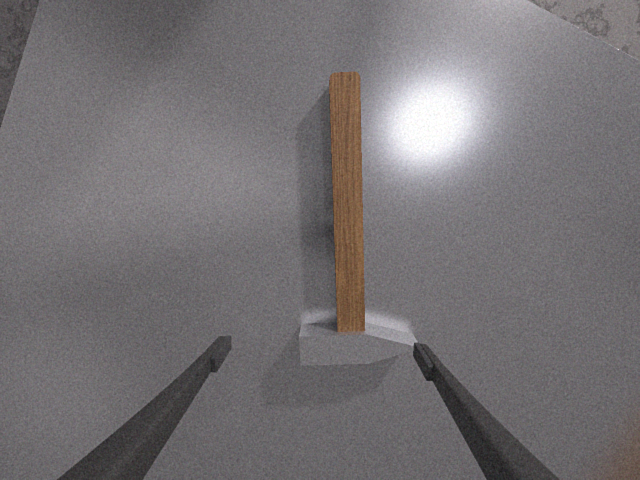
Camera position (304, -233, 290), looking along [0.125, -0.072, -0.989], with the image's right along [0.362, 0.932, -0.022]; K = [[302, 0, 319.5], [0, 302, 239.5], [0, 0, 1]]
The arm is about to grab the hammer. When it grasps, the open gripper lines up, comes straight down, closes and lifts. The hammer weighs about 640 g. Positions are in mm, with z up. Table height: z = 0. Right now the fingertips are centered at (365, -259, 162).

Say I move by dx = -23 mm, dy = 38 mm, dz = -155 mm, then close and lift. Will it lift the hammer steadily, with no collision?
No

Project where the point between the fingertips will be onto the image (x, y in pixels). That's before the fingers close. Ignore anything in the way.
(353, 229)

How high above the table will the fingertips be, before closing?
6 mm
